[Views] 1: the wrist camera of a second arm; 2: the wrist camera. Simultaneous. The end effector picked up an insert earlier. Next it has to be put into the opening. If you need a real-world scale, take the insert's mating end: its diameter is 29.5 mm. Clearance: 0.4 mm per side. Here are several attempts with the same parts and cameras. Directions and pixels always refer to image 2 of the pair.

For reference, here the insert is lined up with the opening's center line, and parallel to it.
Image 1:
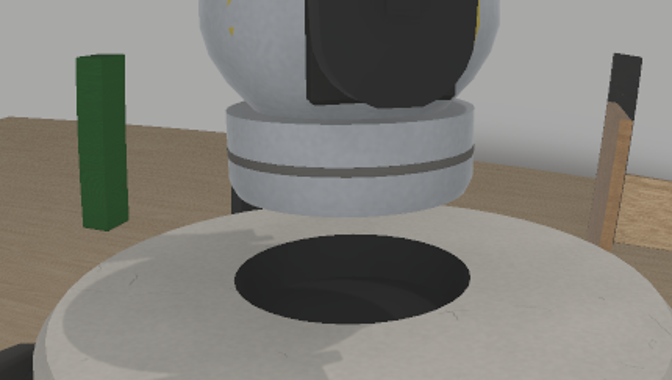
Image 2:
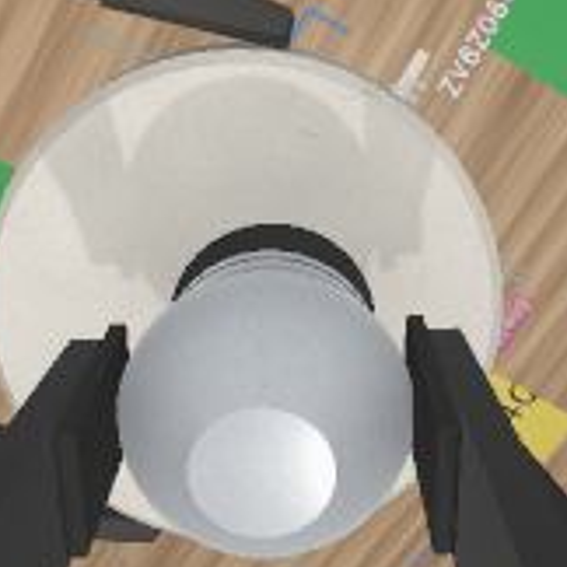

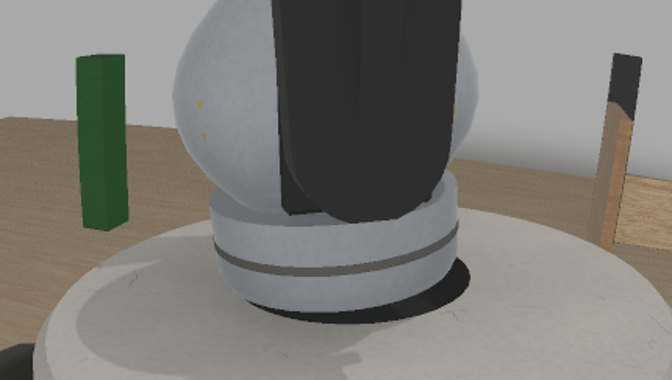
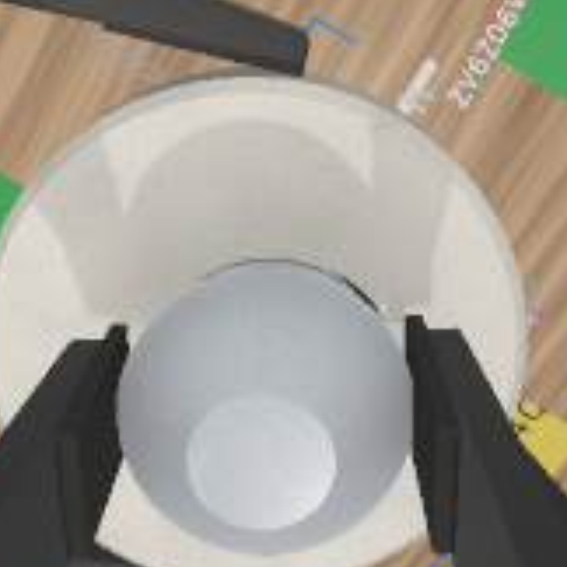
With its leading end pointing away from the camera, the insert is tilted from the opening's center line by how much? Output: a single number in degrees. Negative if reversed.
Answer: 3
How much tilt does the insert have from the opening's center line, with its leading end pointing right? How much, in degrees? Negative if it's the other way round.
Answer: 0
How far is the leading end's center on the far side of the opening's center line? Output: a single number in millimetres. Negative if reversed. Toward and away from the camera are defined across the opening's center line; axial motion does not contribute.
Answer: -2.1
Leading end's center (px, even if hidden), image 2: [270, 356]
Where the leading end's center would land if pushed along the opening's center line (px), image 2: [271, 350]
